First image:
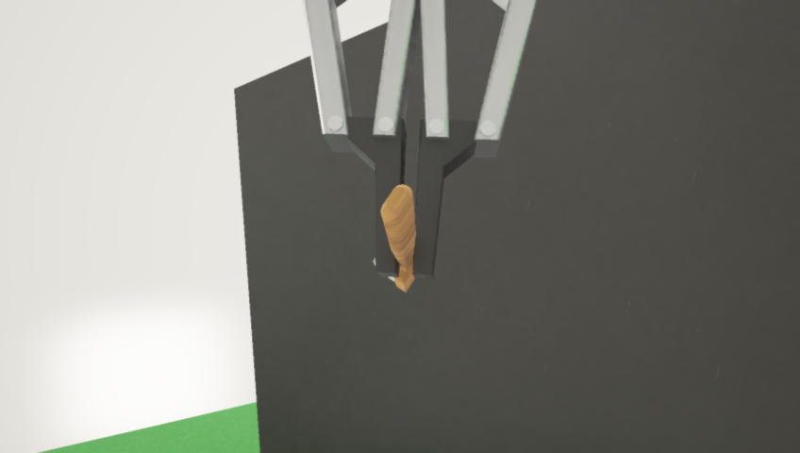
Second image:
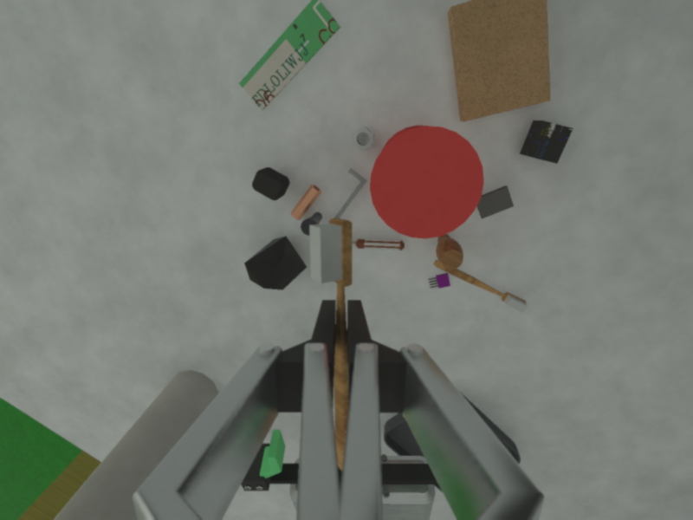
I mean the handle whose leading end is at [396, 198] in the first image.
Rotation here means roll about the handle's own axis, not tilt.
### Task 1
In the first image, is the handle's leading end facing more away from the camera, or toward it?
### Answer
Toward
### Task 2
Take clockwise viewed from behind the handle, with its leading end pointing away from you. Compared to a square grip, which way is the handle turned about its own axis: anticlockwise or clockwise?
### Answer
Anticlockwise
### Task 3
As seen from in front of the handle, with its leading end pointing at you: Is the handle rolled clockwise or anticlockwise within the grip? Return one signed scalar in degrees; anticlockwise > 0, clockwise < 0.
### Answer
-30
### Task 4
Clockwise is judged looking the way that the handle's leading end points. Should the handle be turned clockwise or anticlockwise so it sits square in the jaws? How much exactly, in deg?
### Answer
Clockwise, 30 degrees
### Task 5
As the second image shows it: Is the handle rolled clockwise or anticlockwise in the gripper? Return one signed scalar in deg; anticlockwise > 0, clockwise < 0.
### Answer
30
